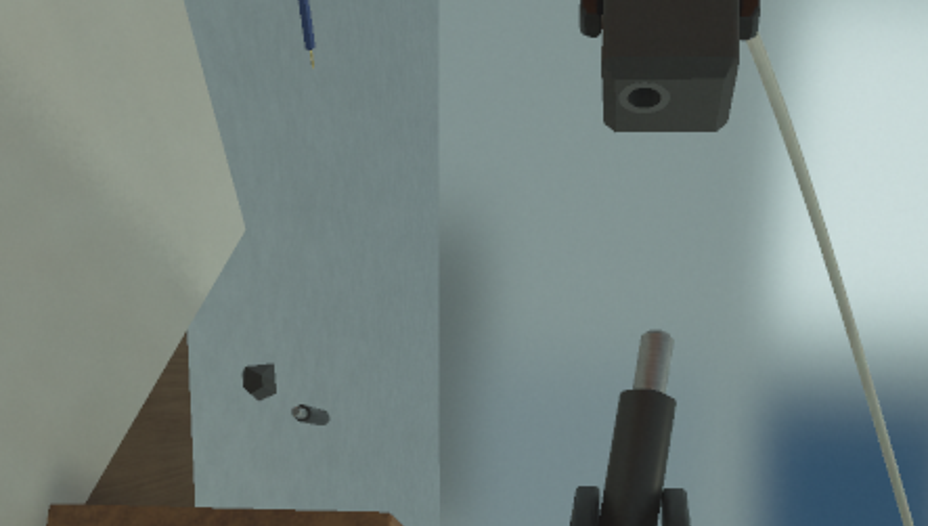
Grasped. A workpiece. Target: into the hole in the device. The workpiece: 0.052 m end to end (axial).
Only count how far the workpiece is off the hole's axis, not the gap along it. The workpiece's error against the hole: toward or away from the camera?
Toward
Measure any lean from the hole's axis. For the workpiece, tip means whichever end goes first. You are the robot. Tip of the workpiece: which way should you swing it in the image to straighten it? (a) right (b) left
b
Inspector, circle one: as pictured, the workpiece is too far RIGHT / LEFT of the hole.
Right
